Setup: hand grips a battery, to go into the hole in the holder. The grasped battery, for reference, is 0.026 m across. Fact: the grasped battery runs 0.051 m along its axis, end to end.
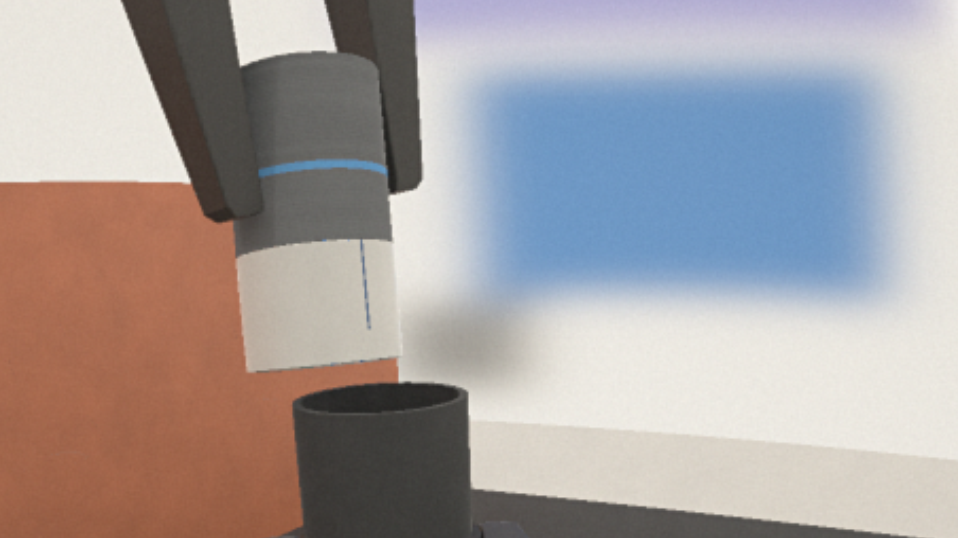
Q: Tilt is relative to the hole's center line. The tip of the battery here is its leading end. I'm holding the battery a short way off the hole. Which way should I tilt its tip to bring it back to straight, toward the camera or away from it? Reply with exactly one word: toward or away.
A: away

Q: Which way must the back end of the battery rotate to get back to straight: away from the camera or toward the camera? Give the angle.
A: Toward the camera, 6°

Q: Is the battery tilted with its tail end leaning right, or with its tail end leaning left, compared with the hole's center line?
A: left

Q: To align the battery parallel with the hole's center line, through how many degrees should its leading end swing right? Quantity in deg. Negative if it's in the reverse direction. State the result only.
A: -2

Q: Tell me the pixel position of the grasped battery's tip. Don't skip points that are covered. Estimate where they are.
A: [325, 364]

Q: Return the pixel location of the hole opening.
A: [379, 396]

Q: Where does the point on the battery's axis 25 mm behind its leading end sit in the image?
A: [311, 216]

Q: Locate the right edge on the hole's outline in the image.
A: [459, 391]

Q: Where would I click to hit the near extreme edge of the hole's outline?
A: [383, 412]

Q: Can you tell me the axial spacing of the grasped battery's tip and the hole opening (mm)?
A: 6

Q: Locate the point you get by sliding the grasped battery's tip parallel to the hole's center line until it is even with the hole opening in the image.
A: [327, 398]

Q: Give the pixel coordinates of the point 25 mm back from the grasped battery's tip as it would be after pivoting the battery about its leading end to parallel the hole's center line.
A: [315, 214]
